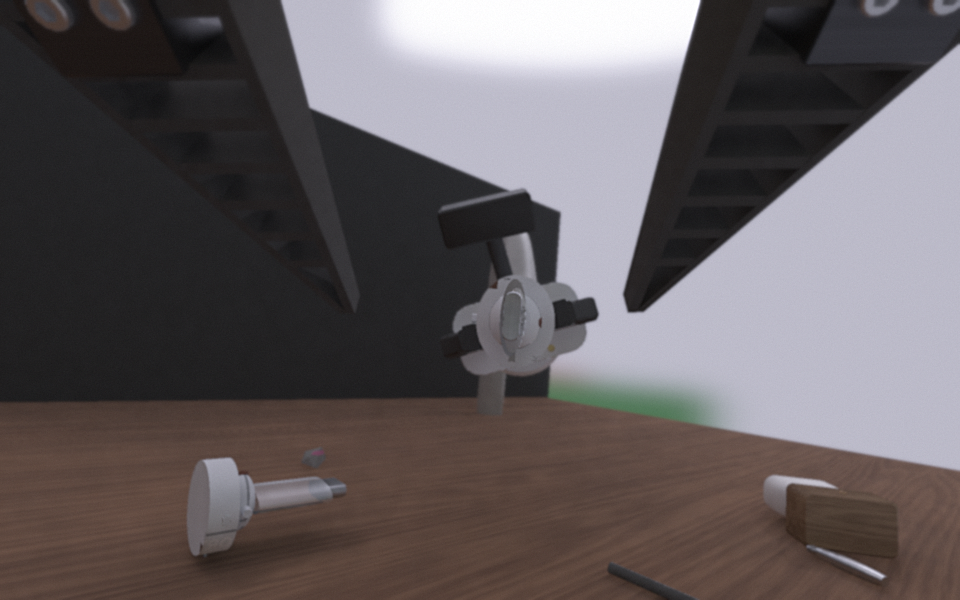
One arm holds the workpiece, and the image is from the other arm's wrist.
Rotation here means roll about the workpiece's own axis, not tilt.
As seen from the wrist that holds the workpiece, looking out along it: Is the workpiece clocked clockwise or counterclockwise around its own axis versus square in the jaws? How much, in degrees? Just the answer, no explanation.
20° counterclockwise
